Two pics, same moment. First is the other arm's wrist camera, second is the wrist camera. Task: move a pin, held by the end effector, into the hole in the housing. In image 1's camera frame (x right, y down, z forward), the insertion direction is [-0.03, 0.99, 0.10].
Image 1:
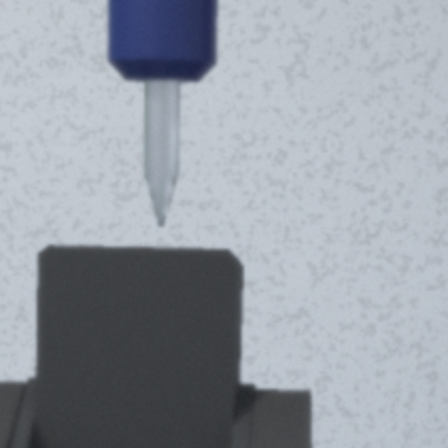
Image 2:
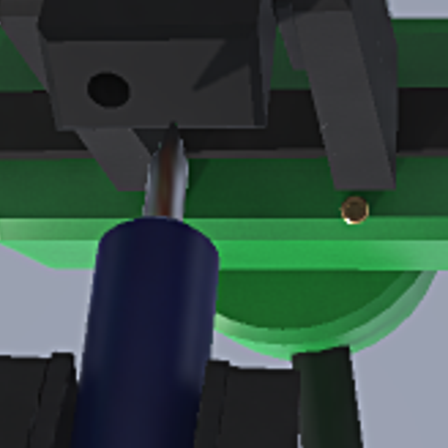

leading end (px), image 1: (161, 227)
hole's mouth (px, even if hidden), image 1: (104, 249)
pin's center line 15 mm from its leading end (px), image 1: (162, 92)
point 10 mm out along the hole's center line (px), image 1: (105, 163)
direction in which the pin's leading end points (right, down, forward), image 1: [-0.02, 0.97, 0.25]
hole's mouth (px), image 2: (108, 90)
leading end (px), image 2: (173, 123)
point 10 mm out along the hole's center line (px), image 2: (96, 150)
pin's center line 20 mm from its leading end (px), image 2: (156, 272)
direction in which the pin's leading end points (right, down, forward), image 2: [0.07, -0.86, 0.51]
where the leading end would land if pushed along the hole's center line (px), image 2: (176, 108)
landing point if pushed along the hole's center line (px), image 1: (160, 248)
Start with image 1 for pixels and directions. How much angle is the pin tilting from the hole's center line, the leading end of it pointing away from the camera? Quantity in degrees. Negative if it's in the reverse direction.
9
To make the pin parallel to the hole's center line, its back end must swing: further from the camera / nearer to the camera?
further
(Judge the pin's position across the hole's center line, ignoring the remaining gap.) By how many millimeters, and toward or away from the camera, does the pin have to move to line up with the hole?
3.4 mm away from the camera.
